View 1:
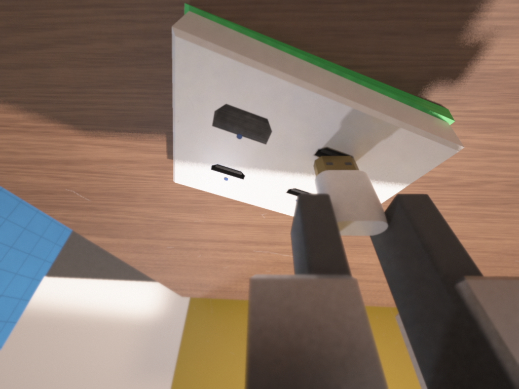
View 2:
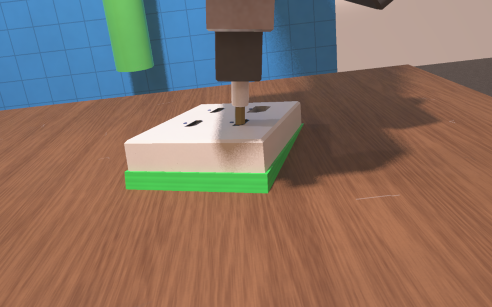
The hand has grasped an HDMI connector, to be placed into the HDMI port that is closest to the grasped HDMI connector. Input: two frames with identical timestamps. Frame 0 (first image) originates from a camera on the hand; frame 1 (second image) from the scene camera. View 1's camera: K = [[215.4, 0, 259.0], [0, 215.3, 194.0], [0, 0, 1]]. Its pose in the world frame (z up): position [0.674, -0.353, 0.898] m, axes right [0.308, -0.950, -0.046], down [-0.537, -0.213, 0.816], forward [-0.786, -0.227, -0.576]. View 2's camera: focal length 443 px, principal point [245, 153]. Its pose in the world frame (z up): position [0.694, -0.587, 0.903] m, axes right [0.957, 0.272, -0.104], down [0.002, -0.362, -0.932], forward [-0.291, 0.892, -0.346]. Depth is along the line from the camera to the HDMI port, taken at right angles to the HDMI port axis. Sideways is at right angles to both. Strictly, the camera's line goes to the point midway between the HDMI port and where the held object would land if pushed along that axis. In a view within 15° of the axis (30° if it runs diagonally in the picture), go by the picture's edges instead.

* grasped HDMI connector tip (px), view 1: [334, 160]
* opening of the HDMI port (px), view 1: [335, 156]
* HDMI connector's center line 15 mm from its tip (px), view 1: [345, 192]
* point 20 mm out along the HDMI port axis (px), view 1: [341, 203]
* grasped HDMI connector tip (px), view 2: [239, 120]
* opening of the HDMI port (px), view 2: [241, 122]
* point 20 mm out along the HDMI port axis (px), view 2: [238, 80]
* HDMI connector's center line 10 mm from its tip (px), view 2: [239, 100]
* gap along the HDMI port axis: 0.10 cm
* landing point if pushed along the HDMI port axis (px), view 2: [239, 122]
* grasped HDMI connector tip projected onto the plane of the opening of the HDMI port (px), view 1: [334, 158]
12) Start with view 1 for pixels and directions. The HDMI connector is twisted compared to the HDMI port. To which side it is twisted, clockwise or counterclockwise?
Counterclockwise
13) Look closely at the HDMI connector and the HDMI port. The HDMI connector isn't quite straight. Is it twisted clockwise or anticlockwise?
anticlockwise
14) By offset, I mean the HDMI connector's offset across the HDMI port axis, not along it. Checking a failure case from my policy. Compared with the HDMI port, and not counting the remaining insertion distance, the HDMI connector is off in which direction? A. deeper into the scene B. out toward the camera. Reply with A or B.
A
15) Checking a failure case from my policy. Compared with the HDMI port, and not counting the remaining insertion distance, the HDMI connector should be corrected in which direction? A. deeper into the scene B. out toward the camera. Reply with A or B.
B
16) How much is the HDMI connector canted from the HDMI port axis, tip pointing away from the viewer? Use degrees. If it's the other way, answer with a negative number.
3
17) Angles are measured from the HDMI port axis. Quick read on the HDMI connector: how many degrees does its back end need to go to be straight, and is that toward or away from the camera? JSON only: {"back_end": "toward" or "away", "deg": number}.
{"back_end": "away", "deg": 3}
